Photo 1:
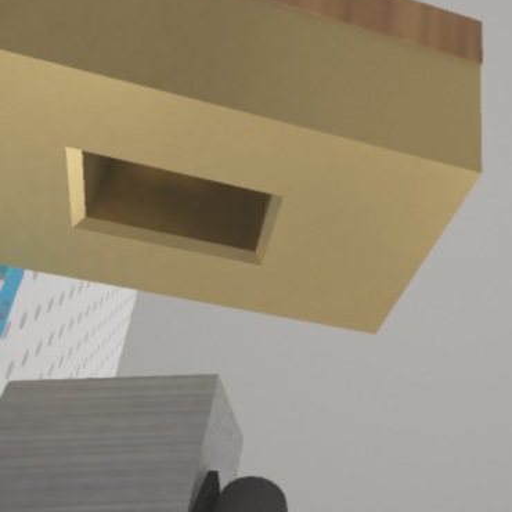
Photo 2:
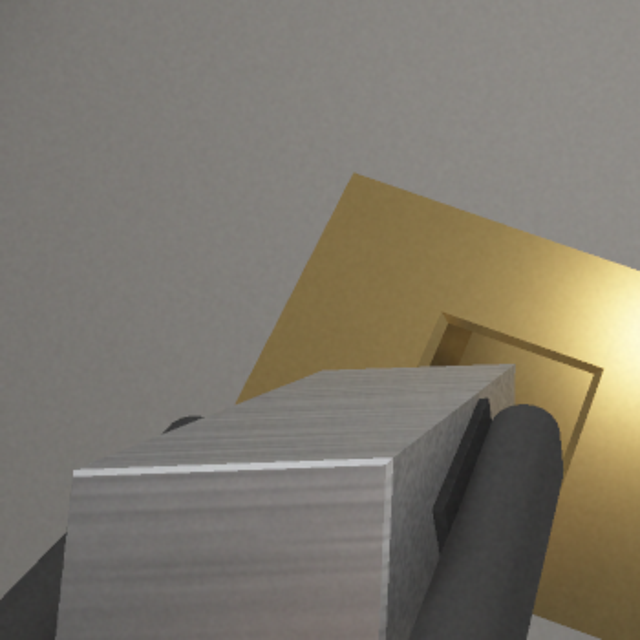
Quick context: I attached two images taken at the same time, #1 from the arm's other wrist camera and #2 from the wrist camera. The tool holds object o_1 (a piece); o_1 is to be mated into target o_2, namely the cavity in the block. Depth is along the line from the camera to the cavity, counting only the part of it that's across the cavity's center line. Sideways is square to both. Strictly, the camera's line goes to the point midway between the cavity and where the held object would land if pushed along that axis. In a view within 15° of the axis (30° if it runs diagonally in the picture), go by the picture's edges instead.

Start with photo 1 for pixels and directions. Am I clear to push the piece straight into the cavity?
No. Swing the piece's tail end 9° away from the camera, pivoting on its tip. Twist it 20° clockwise, as seen from its tail end. Move the piece 3 mm left and 2 mm away from the camera. Then slide it straight in.

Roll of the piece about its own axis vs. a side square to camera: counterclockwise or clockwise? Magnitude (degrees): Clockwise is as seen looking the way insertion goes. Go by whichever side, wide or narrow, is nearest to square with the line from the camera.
Counterclockwise, 25°
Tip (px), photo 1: (134, 409)
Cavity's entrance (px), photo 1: (174, 212)
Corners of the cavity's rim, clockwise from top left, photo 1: (77, 156), (271, 200), (253, 259), (82, 224)
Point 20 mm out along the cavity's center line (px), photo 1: (140, 315)
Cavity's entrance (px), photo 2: (497, 402)
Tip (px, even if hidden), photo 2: (417, 429)
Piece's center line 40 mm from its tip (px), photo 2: (243, 558)
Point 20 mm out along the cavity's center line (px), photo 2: (471, 412)
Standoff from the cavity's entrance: 35 mm
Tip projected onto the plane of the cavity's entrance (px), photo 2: (476, 407)
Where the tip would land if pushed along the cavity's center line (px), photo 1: (194, 210)
